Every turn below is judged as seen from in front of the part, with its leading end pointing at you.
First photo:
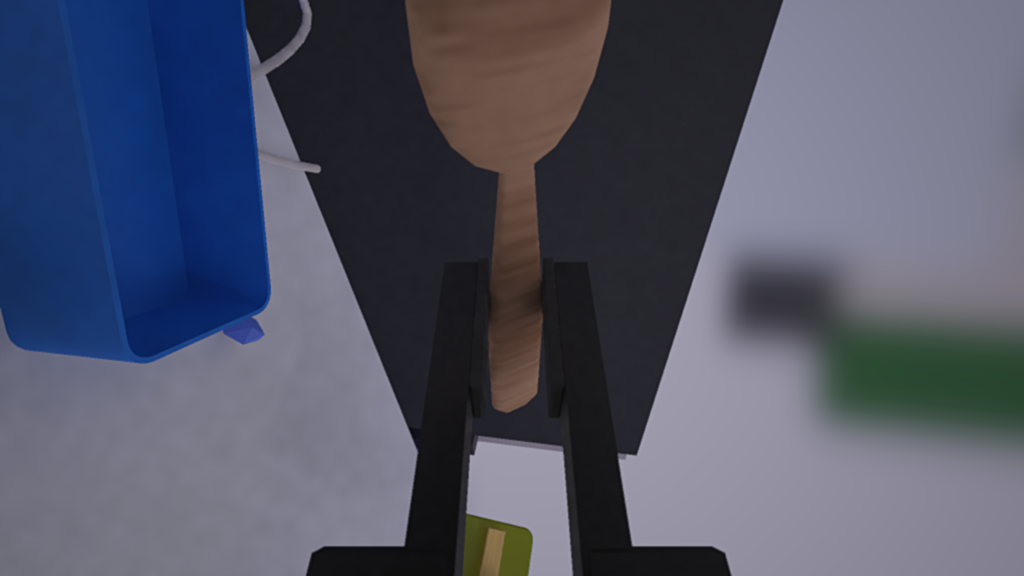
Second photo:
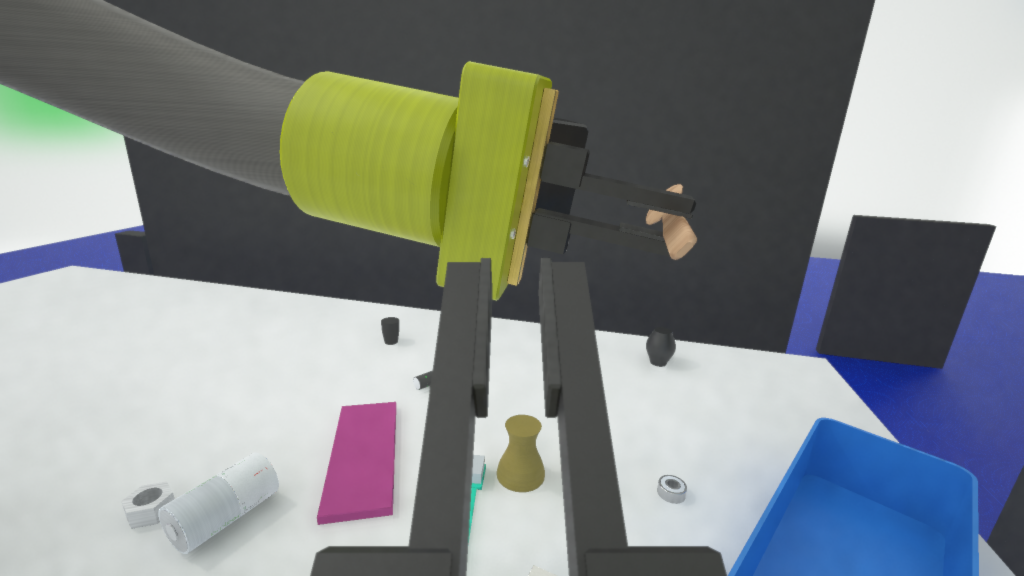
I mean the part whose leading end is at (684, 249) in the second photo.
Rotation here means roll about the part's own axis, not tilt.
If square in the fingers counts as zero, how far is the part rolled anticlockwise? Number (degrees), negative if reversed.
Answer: -27

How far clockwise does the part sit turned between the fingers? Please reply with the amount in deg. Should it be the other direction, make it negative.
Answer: 27

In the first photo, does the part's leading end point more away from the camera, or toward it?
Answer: Away
